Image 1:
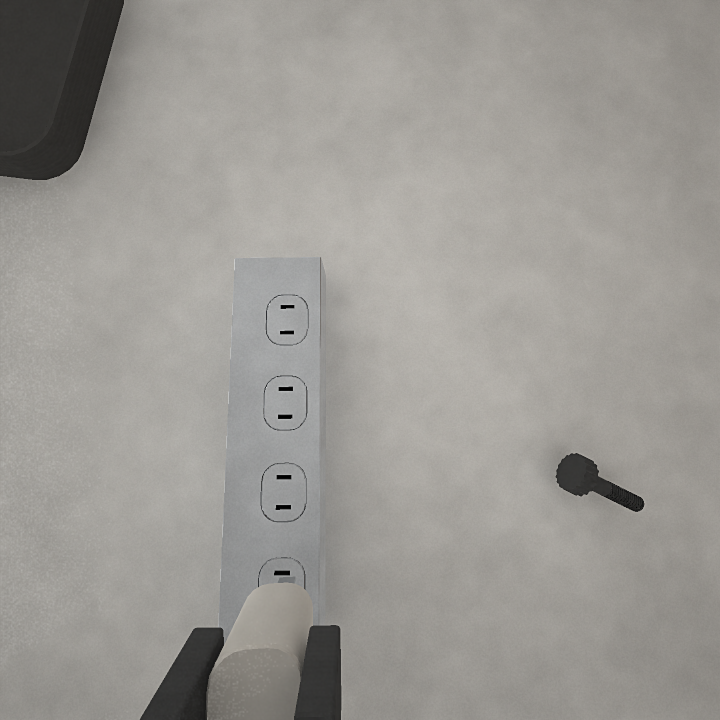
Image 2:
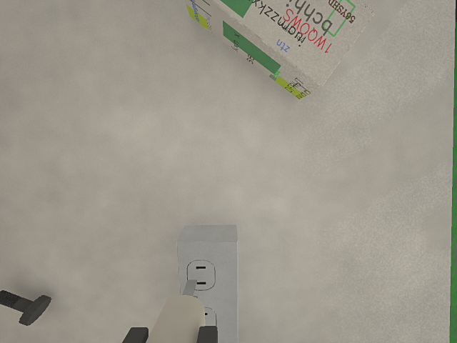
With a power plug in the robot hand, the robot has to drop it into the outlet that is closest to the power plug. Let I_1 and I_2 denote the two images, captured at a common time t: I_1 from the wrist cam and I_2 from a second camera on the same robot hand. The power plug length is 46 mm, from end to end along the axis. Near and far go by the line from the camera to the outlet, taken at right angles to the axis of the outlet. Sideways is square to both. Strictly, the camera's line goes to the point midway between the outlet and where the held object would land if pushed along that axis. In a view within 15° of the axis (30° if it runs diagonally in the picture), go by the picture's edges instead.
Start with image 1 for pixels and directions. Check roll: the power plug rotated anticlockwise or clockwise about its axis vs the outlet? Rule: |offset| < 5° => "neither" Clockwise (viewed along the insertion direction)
neither

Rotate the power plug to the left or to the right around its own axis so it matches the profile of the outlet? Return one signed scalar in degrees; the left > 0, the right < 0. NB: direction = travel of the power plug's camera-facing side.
0
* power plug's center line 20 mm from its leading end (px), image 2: (183, 318)
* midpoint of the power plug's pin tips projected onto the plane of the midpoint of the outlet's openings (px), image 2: (195, 278)
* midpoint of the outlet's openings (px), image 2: (201, 275)
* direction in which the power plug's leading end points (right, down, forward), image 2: [0.05, -0.19, 0.98]
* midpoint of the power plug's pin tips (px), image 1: (287, 596)
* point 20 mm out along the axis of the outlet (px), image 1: (267, 624)
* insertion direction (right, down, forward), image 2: [-0.01, -0.18, 0.98]
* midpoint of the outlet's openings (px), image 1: (281, 589)
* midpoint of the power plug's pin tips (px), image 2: (192, 288)
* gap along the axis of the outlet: 8.5 mm
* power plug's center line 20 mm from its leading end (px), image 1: (276, 634)

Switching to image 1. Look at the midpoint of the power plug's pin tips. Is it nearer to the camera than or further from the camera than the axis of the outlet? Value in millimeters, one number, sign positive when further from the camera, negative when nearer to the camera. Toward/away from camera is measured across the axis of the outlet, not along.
-3.8
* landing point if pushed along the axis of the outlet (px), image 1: (292, 583)

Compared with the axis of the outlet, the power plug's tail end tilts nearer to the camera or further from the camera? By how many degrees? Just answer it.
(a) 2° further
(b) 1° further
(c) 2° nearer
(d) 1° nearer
c

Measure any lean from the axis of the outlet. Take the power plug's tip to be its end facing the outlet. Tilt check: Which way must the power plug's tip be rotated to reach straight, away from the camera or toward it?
The tip must be rotated 2° toward the camera.
